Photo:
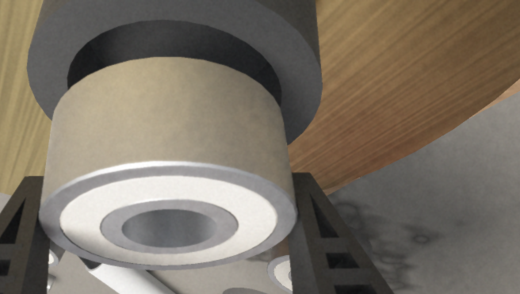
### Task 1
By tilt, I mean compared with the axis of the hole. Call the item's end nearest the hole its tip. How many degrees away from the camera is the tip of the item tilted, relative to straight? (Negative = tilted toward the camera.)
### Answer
2°
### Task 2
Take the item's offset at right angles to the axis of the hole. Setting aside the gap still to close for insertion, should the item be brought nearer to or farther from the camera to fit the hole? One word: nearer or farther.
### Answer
farther
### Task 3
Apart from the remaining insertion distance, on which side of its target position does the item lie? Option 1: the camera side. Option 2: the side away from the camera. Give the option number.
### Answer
1
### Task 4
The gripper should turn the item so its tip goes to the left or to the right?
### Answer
So the tip goes to the right.
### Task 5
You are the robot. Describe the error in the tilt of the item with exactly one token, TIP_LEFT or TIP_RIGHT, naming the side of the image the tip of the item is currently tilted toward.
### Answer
TIP_LEFT
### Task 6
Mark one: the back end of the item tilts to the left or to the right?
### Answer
right
